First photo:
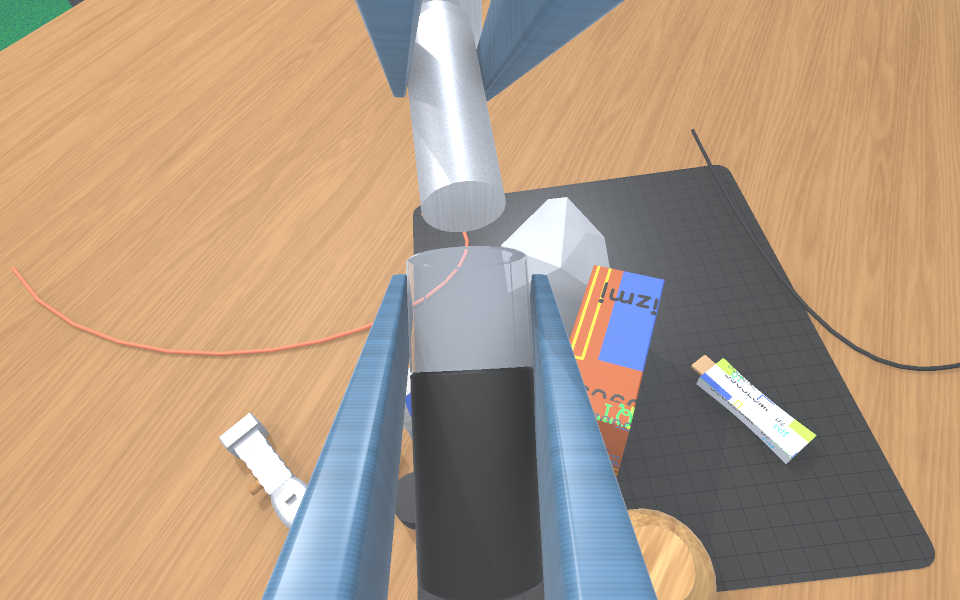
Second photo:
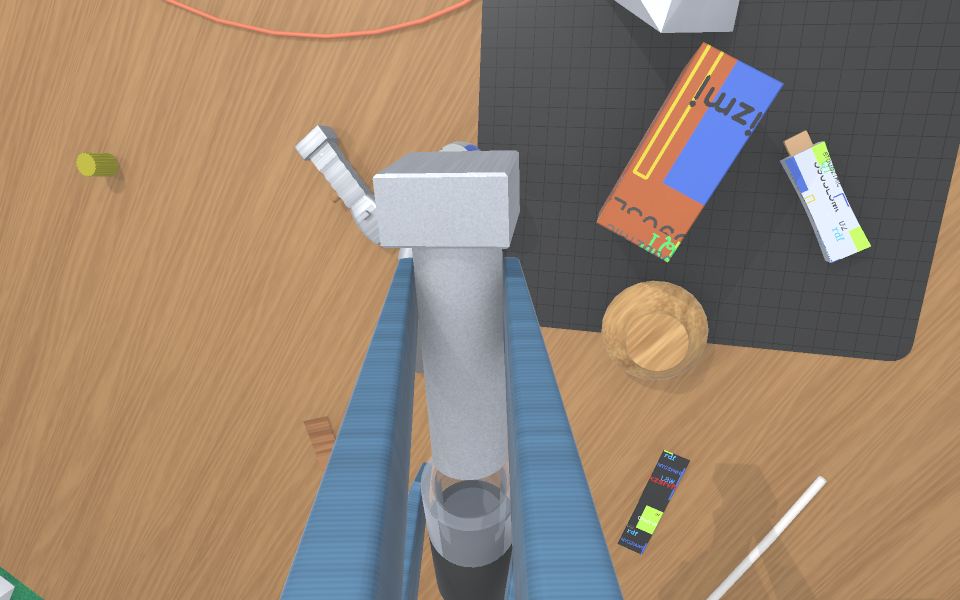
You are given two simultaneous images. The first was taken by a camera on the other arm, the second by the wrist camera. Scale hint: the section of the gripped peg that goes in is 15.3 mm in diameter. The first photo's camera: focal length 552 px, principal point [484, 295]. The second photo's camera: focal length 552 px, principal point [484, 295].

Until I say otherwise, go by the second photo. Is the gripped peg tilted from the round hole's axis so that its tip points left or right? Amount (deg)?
Right, 1°
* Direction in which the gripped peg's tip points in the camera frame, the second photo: [0.04, 0.91, 0.40]
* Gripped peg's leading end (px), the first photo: [463, 208]
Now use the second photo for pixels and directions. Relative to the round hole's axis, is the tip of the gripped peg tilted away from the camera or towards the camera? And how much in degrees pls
Towards, 20°
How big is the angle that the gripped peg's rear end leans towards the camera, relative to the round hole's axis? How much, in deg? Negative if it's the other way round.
-20
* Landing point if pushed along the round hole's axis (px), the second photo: [470, 476]
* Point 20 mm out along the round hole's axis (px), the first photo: [461, 149]
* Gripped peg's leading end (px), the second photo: [470, 453]
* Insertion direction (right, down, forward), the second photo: [0.00, 0.72, 0.69]
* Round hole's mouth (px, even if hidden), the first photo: [466, 258]
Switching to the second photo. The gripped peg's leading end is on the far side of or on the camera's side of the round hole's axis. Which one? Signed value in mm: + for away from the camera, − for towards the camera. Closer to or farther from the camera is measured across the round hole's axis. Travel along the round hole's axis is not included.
1
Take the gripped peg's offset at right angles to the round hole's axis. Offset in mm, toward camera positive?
-1 mm
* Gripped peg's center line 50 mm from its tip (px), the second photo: [455, 211]
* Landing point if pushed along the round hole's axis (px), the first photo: [466, 259]
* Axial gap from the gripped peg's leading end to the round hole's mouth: 9 mm
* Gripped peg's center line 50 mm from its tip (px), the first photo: [435, 23]
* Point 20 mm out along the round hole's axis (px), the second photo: [468, 428]
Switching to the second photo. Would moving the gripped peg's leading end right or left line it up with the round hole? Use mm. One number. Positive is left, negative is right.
0
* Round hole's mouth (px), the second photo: [470, 480]
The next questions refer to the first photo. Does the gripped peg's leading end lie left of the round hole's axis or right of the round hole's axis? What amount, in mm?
0 mm
